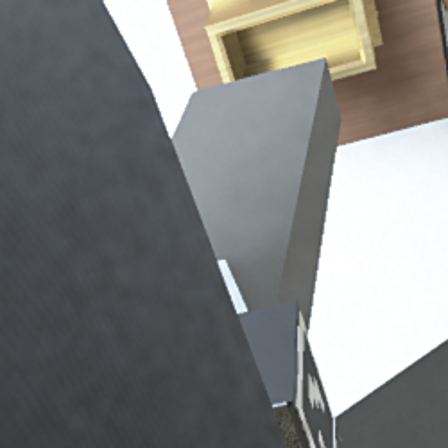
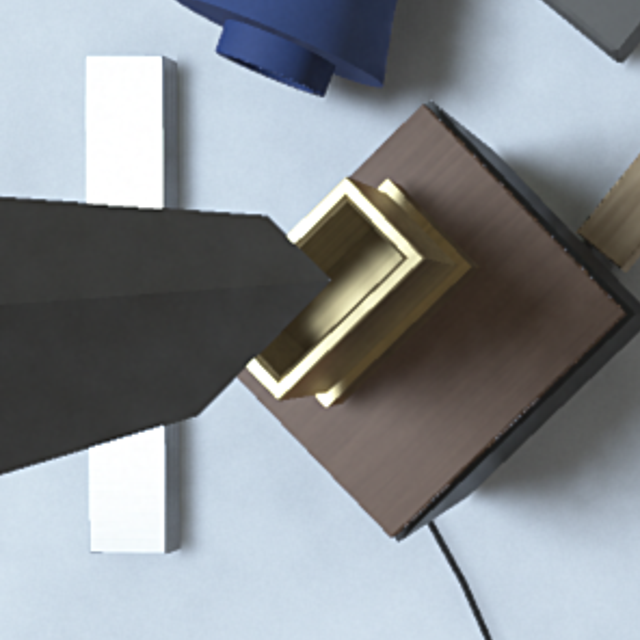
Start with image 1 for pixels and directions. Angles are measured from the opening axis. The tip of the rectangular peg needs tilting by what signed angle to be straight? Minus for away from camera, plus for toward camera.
-4°
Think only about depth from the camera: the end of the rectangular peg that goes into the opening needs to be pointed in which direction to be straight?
Away from the camera
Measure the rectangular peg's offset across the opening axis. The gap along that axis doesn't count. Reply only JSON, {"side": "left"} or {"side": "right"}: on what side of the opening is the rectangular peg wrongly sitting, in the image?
{"side": "left"}
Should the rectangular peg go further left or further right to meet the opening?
right
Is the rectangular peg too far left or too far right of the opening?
left
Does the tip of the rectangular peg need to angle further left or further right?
Further left
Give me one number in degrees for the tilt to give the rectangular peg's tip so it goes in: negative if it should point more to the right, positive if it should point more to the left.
+3°
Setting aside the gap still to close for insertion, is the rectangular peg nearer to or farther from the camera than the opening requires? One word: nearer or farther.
farther
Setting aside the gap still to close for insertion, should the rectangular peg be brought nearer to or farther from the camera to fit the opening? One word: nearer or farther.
nearer
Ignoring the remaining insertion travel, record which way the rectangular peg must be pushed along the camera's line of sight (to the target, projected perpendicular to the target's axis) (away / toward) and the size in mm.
Toward, 4.4 mm
